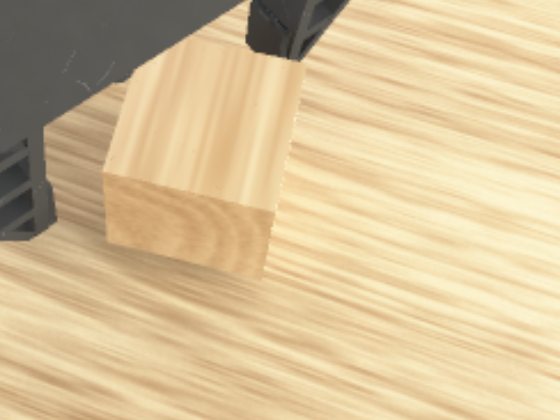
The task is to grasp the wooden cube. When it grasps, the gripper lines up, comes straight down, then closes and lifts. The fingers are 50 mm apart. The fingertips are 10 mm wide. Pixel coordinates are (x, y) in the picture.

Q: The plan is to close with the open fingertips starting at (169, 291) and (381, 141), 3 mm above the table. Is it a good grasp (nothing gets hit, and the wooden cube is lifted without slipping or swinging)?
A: No.
